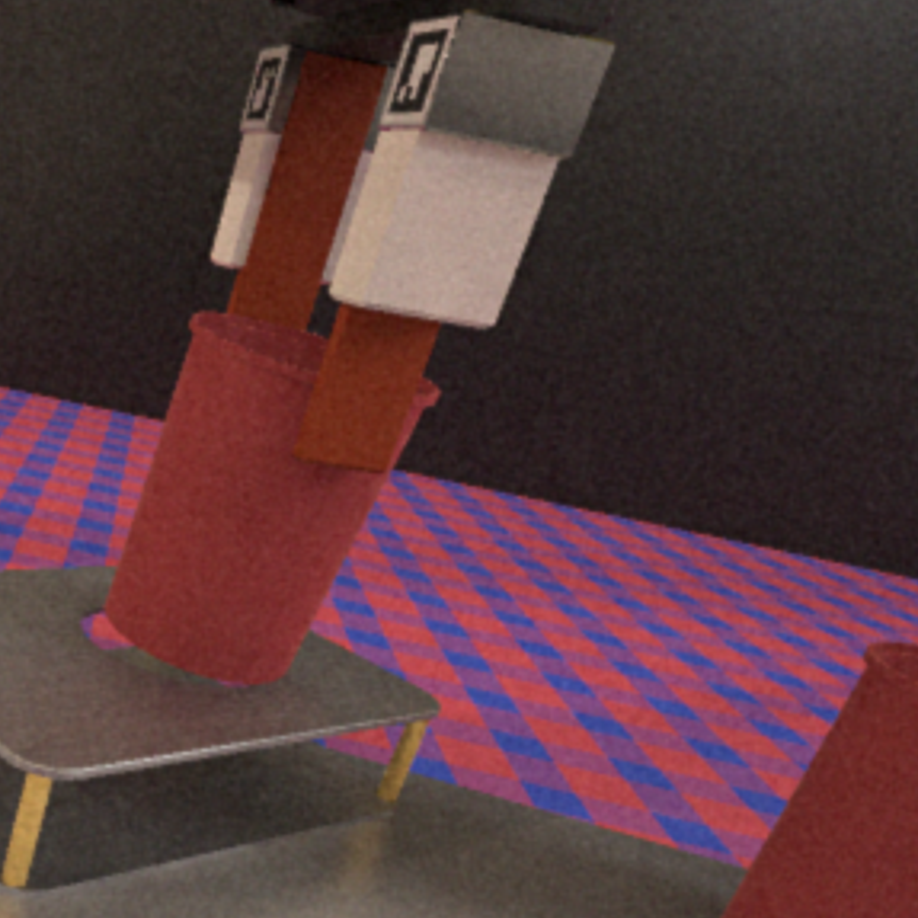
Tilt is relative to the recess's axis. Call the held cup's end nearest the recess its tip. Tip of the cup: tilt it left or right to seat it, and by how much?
Right by 5.1°
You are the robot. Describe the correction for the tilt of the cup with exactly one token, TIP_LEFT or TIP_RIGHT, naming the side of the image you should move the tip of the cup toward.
TIP_RIGHT
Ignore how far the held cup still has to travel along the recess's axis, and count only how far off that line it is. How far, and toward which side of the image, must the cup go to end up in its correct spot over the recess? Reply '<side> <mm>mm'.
left 3.8mm
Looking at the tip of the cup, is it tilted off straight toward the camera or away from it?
Away
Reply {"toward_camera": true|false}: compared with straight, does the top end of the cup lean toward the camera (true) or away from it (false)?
{"toward_camera": true}
